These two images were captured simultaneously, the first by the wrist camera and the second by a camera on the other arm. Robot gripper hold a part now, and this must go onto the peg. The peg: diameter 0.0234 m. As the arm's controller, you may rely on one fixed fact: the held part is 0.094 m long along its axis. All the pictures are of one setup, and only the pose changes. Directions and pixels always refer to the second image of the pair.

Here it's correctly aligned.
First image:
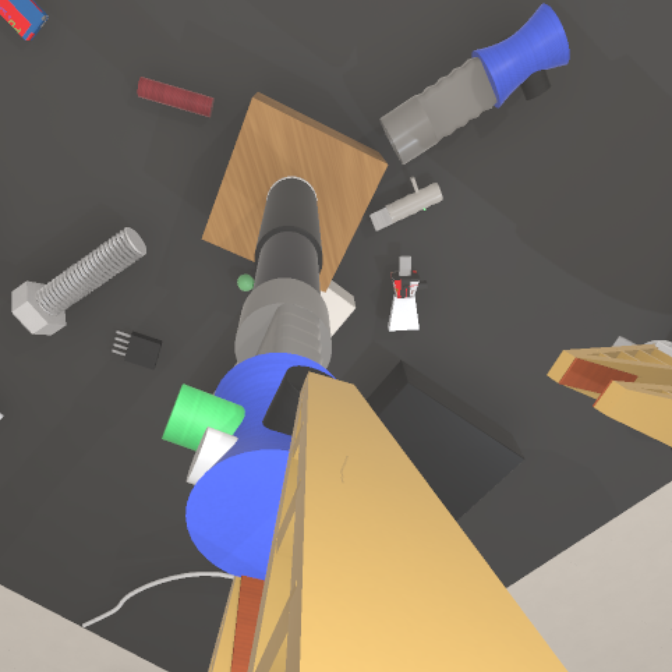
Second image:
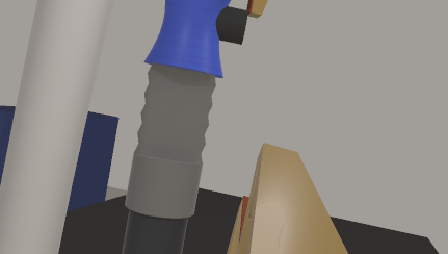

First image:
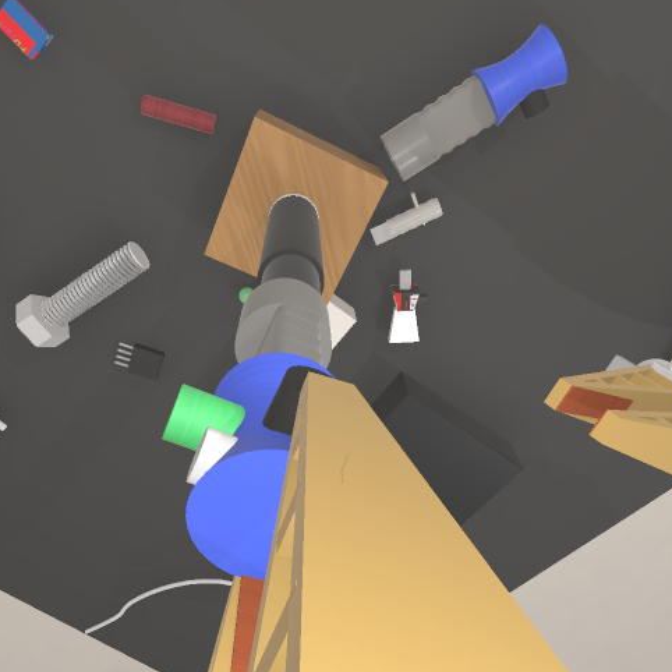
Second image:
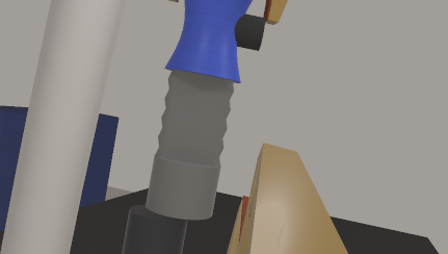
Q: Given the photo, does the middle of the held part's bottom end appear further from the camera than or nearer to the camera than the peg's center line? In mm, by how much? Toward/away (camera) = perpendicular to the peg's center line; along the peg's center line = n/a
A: 4.0 mm further
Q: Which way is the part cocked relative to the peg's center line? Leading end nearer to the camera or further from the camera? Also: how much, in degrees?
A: 0 degrees
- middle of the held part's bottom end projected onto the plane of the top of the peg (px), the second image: [178, 212]
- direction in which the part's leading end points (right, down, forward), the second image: [-0.18, 0.98, 0.04]

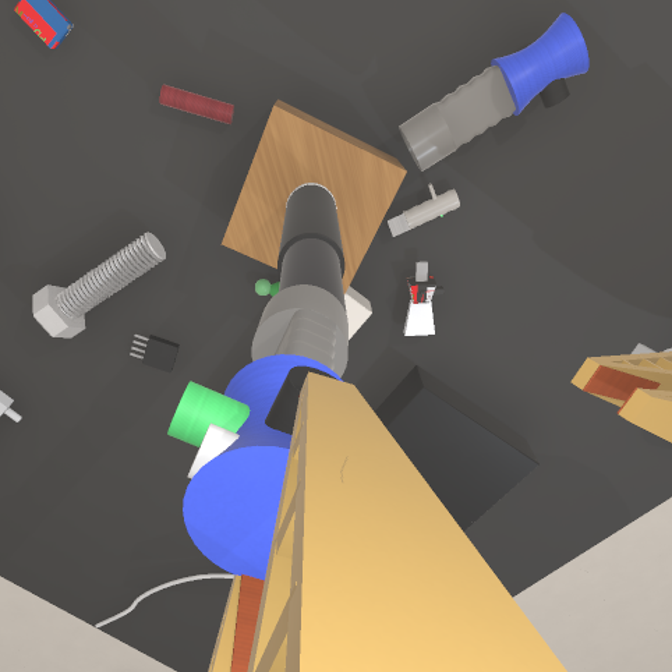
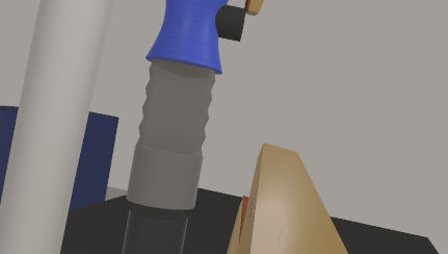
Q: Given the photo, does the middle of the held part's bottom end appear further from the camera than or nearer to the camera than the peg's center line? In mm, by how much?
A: 2.1 mm further
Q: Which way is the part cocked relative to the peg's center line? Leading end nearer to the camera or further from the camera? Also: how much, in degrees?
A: 4 degrees nearer
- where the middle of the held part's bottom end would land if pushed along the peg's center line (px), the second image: [159, 211]
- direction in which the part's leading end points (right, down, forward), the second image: [-0.17, 0.99, -0.02]

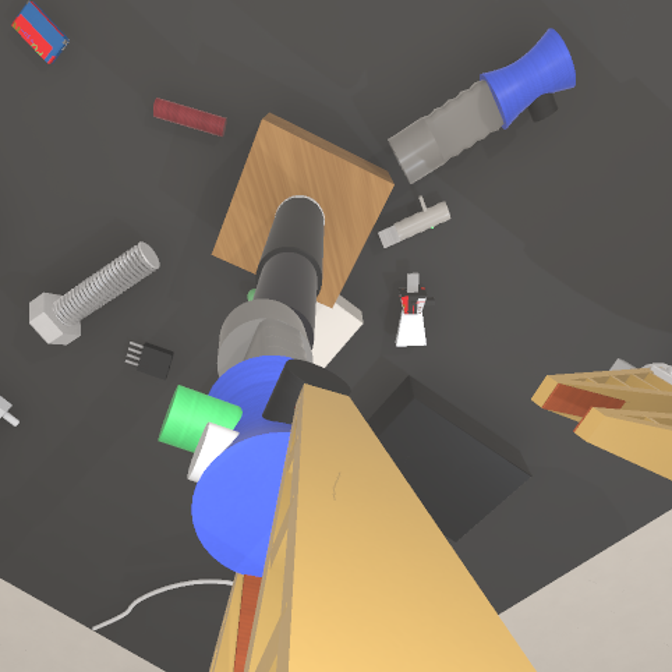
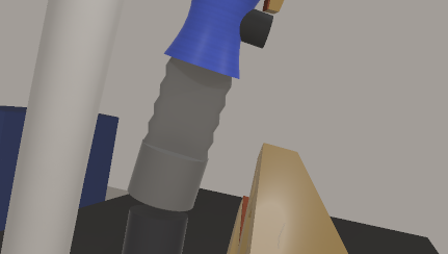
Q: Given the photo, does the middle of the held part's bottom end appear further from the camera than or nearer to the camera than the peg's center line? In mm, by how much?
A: 4.5 mm further
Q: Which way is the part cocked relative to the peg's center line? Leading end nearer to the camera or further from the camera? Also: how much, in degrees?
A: 5 degrees further
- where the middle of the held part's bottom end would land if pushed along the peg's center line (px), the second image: [158, 209]
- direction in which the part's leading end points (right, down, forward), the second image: [-0.32, 0.94, 0.11]

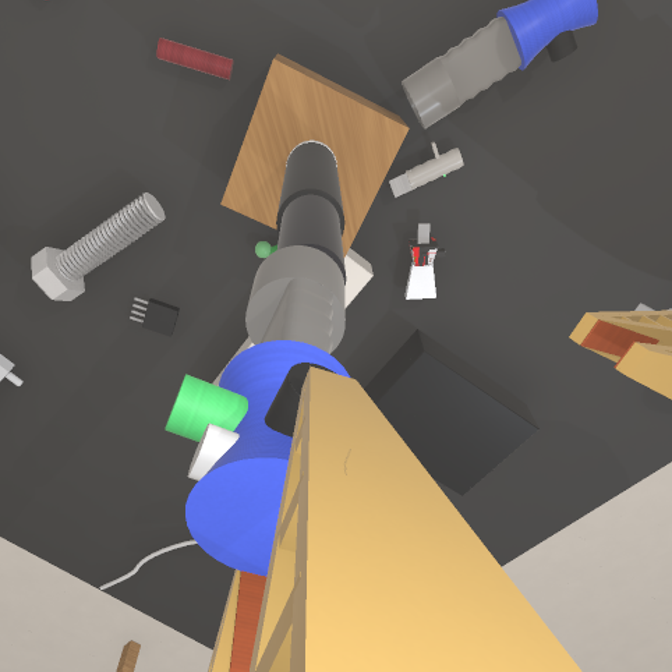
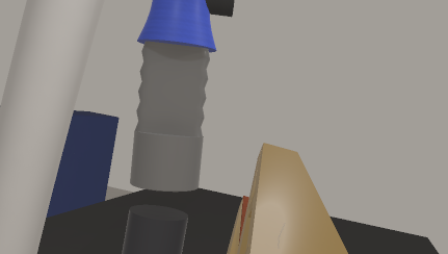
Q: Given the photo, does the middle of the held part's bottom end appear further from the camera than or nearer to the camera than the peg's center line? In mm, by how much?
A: 3.3 mm further
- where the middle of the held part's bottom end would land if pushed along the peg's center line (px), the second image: [160, 210]
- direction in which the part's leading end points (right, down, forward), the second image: [-0.10, 0.99, 0.06]

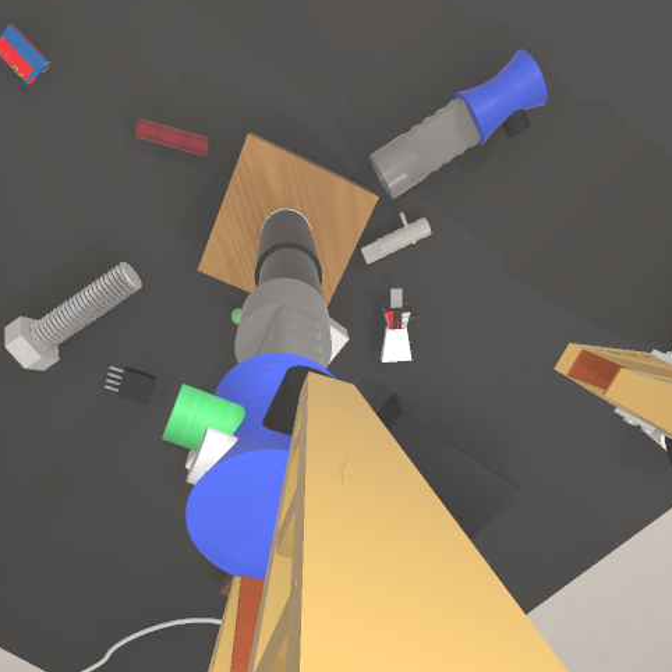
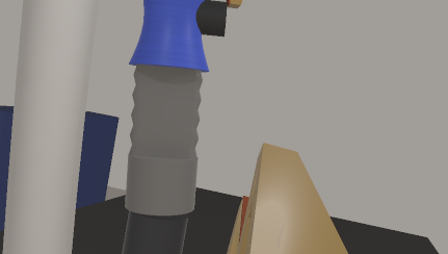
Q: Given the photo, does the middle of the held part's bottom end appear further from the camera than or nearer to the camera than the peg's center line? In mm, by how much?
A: 2.0 mm further
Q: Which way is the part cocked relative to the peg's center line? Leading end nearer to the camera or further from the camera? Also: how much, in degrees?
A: 0 degrees
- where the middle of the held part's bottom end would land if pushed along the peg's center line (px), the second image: [159, 211]
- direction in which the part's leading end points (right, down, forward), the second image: [-0.08, 0.99, 0.07]
